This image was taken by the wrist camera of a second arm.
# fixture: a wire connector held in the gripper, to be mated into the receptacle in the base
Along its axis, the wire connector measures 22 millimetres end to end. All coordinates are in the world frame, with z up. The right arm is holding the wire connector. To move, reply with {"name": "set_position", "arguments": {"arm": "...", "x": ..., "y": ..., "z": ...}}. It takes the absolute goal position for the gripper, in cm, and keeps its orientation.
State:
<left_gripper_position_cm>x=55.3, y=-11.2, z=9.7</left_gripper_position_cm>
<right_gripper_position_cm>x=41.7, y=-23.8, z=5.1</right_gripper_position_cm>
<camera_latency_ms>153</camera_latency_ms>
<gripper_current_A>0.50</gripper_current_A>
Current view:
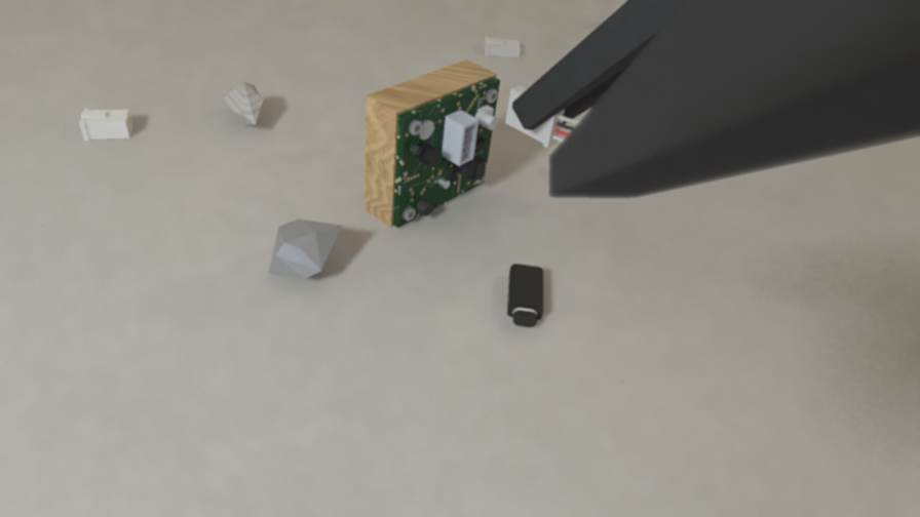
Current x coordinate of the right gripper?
41.7
